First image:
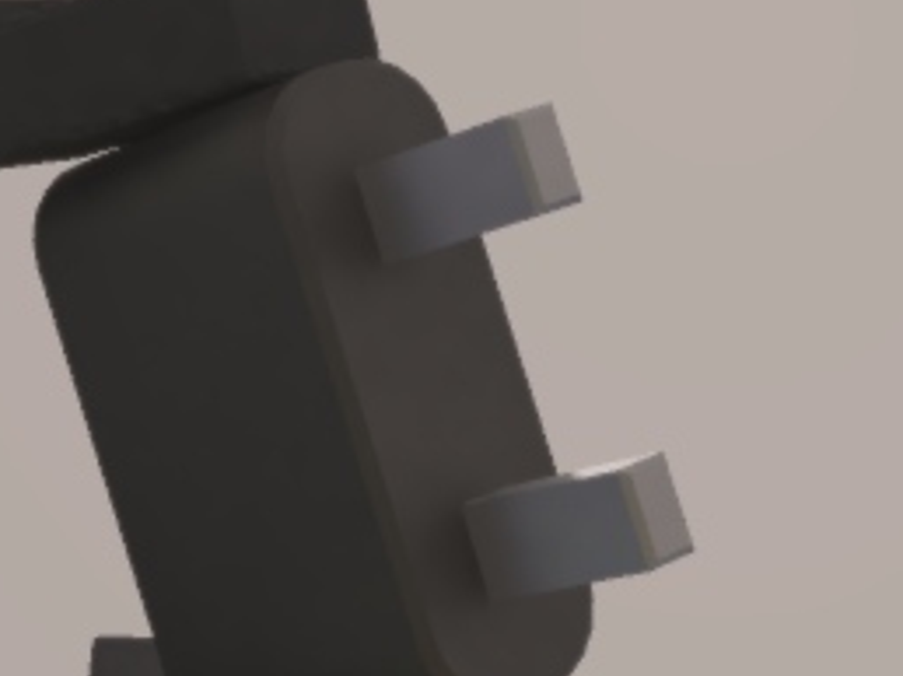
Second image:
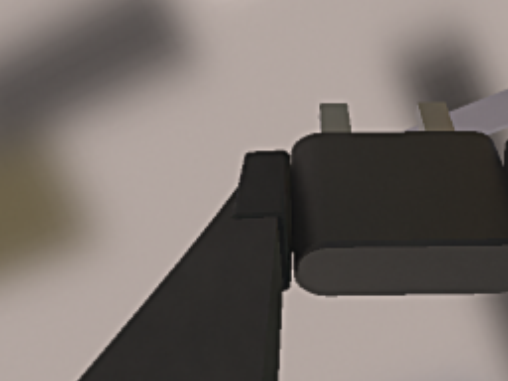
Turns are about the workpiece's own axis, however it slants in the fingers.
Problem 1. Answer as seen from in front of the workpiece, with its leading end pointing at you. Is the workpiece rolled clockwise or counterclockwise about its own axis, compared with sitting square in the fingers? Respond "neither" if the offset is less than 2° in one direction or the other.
Counterclockwise
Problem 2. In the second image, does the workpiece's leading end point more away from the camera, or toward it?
Away
